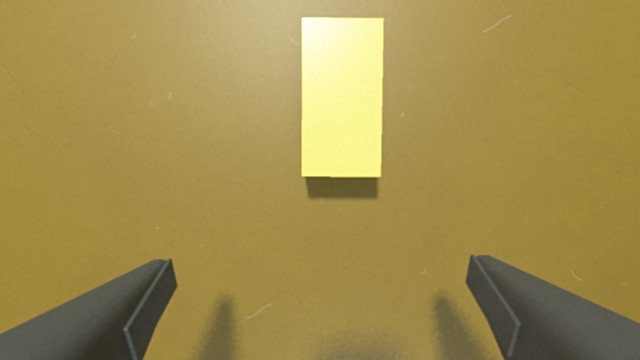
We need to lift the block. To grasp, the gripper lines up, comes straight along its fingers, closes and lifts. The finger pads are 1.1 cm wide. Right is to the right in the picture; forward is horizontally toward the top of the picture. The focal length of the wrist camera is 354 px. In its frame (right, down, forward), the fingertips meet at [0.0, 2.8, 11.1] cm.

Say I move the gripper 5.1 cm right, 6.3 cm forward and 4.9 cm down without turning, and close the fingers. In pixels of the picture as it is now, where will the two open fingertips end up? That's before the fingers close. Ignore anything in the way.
[333, 95] and [541, 92]

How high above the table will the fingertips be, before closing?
1.1 cm

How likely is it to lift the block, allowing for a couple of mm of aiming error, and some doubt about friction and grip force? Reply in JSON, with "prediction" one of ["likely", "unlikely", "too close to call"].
{"prediction": "unlikely"}

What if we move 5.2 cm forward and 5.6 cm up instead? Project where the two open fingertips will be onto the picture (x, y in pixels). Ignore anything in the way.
[10, 46] and [635, 38]

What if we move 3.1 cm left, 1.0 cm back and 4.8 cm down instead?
[150, 260] and [353, 257]
